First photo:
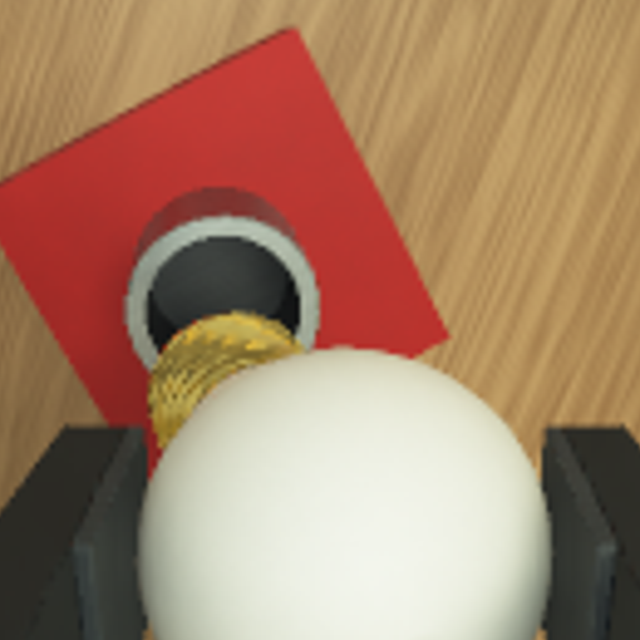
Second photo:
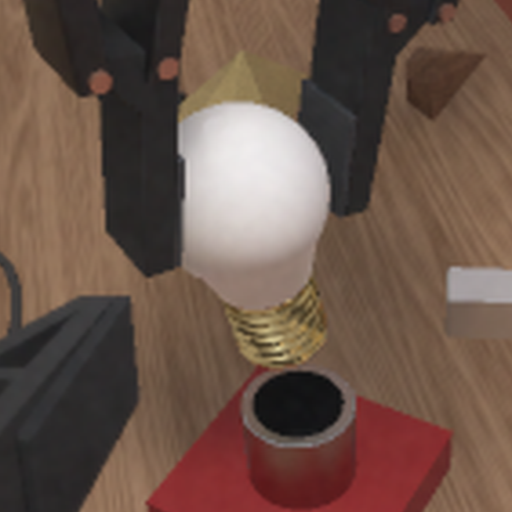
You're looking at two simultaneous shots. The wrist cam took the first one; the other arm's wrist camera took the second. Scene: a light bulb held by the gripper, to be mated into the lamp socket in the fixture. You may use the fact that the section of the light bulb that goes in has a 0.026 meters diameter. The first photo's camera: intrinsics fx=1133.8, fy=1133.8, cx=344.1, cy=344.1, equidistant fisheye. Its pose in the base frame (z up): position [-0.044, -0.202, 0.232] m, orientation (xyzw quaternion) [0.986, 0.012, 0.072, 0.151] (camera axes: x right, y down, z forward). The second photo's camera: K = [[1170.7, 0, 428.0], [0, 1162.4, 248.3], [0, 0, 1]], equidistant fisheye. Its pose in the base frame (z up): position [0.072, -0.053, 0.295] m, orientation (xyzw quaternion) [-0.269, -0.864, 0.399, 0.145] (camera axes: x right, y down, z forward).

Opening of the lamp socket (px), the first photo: [223, 312]
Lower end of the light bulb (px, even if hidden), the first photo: [228, 390]
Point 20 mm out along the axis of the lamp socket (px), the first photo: [228, 347]
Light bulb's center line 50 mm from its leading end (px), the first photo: [331, 537]
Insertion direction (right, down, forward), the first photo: [-0.14, -0.30, 0.94]
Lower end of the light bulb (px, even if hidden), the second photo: [283, 335]
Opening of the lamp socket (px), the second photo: [298, 403]
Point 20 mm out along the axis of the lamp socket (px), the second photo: [295, 354]
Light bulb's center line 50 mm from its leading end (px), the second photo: [241, 207]
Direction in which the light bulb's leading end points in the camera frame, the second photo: [0.12, 0.69, 0.72]
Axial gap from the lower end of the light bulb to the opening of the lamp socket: 22 mm
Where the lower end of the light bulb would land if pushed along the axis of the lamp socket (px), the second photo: [287, 390]
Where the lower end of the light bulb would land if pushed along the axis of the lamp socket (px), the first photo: [222, 346]
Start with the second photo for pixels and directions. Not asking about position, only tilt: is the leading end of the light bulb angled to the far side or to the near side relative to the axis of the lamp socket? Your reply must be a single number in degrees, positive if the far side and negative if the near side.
+5
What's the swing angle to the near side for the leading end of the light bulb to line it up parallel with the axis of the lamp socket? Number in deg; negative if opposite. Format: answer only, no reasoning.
+5
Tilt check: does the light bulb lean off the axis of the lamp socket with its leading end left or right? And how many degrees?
Right, 10 degrees
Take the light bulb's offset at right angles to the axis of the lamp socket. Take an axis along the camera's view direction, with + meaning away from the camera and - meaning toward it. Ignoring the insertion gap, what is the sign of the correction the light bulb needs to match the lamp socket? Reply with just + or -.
-
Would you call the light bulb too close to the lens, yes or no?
No
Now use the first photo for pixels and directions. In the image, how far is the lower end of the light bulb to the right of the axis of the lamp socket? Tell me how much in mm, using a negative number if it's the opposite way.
-1
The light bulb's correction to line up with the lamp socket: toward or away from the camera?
Toward
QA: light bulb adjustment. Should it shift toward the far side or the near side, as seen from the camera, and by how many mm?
Near side, 6 mm
